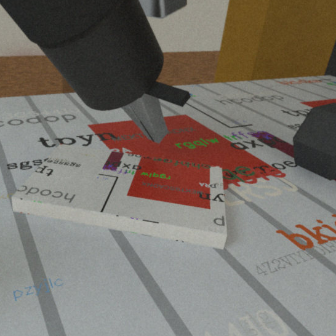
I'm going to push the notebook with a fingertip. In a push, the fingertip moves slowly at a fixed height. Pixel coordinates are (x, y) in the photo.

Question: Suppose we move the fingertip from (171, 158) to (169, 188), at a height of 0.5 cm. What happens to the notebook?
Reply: It slides, and turns clockwise by about 30° (seen from above).

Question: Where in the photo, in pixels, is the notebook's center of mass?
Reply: (127, 187)

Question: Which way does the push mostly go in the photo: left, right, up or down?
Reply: down
